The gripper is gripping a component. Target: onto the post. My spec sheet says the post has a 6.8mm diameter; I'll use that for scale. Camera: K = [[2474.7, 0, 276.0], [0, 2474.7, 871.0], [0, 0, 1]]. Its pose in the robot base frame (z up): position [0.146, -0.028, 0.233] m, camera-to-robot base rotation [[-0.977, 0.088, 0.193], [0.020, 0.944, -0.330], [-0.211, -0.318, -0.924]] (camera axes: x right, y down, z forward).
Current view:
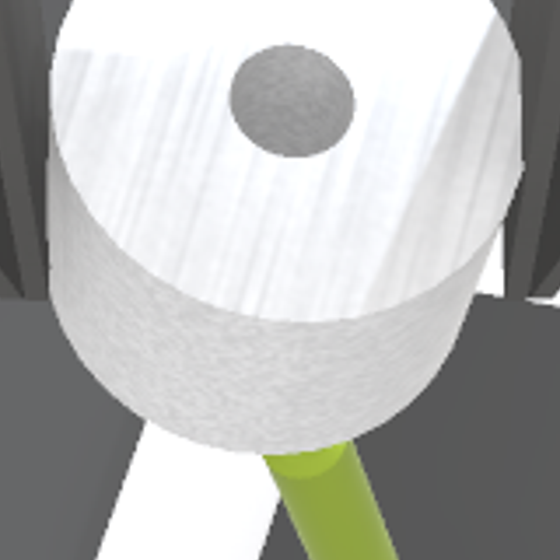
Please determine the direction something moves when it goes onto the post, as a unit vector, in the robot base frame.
[0.00, 0.00, -1.00]

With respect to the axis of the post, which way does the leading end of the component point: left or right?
Left

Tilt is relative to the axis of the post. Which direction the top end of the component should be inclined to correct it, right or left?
It should be inclined to the left.

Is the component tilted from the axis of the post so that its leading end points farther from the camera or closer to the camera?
Farther

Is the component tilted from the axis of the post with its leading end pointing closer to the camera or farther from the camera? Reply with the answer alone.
Farther

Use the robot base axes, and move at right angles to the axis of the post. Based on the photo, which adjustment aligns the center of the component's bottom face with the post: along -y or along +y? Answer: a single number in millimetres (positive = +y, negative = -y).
1.1

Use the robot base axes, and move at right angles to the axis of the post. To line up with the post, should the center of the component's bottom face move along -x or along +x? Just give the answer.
+x

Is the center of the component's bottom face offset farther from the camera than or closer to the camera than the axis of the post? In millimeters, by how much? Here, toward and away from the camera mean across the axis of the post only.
Farther, 0.6 mm

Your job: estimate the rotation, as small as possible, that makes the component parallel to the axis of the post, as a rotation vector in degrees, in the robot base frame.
[6, 18, 0]

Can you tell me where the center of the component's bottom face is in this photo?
(258, 257)

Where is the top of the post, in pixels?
(301, 432)

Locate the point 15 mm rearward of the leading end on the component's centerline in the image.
(283, 142)

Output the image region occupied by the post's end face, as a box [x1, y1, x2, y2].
[269, 403, 333, 462]

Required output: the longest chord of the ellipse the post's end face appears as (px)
66 px

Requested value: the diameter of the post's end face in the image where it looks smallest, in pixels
57 px

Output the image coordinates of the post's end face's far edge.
(290, 406)

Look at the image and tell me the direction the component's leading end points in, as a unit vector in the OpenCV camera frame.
[-0.11, 0.24, 0.97]

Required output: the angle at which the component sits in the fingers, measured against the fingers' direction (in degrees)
9 degrees

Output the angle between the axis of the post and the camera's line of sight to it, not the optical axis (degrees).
31 degrees

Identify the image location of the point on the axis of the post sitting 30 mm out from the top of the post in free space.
(207, 209)

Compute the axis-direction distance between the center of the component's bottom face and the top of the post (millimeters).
22.1 mm

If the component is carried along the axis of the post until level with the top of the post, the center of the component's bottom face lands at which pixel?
(322, 416)
